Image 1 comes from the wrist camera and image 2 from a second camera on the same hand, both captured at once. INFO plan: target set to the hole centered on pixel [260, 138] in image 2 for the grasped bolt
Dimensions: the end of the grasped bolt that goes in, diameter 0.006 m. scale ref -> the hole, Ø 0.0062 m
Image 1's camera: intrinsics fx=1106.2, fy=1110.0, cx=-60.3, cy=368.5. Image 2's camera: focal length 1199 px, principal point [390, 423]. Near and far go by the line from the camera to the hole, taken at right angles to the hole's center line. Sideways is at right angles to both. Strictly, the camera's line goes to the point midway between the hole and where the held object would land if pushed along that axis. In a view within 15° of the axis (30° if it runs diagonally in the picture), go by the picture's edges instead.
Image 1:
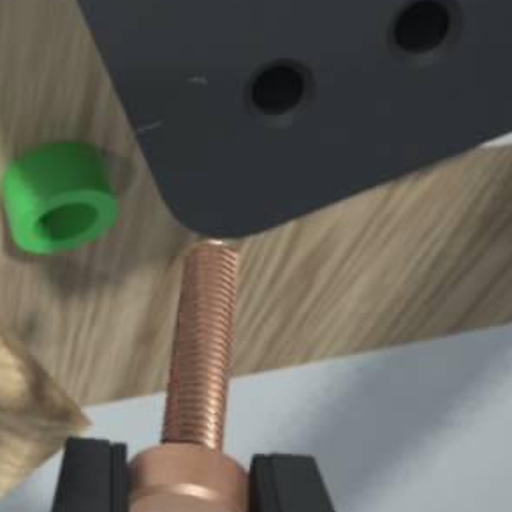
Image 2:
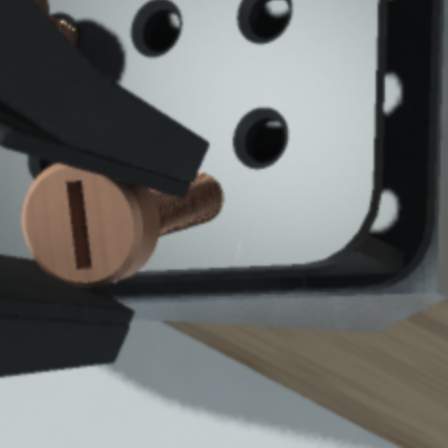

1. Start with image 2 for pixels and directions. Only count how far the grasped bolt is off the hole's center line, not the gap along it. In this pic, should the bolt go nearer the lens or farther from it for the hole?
Farther
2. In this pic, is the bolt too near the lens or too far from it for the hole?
Too near
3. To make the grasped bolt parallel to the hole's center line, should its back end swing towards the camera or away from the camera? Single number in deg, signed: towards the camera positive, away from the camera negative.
-19
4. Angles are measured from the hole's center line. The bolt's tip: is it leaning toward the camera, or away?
away
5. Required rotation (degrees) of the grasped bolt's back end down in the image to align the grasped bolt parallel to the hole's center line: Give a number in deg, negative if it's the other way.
-10
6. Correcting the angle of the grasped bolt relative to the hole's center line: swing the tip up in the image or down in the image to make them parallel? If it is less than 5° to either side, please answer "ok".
Down
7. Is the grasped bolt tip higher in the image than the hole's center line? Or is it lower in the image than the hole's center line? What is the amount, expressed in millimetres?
Lower, 10 mm
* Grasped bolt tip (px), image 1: [212, 258]
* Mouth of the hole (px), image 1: [279, 93]
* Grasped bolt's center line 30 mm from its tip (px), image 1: [186, 488]
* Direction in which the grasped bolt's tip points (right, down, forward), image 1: [0.23, -0.77, 0.60]
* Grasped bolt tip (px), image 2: [200, 197]
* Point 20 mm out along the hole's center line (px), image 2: [181, 93]
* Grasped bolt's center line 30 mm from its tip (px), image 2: [96, 221]
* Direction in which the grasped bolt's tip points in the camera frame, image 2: [0.17, -0.25, 0.95]
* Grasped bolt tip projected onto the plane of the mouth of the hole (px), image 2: [290, 236]
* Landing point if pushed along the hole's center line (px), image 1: [185, 174]
